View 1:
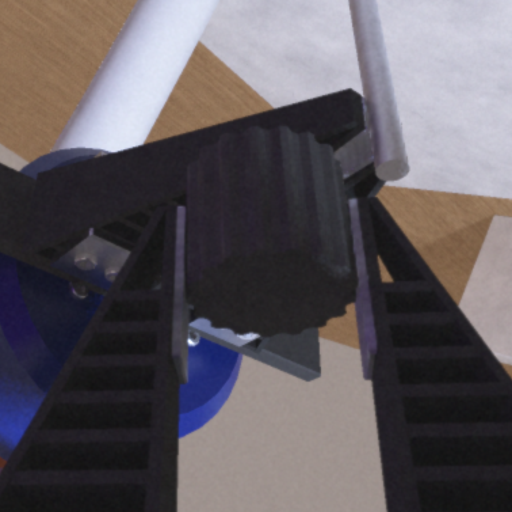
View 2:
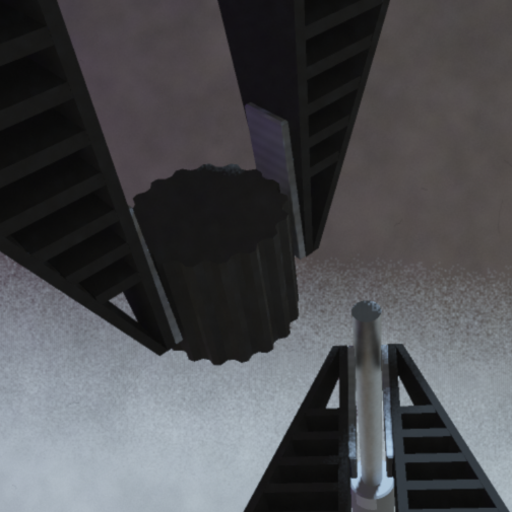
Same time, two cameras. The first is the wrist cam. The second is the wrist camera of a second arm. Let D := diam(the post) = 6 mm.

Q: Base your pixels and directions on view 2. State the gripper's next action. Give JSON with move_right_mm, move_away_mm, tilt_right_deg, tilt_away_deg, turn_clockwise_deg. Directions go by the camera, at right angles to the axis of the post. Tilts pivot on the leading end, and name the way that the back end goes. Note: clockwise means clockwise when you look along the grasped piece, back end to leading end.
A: {"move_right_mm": 25.9, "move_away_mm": 4.1, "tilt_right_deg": -2, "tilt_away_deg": 0, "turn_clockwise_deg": 0}
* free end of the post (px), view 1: (392,170)
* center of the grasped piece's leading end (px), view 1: (263,177)
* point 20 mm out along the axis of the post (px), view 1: (408,262)
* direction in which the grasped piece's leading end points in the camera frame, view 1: [0.00, -0.78, 0.62]
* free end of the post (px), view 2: (366,311)
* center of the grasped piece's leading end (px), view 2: (229,310)
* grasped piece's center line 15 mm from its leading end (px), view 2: (215,247)
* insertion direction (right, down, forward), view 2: [0.07, 0.64, 0.76]
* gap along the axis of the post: 10.0 mm
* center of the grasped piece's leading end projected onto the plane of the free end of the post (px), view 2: (239,345)
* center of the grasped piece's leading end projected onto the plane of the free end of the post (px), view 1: (261,133)
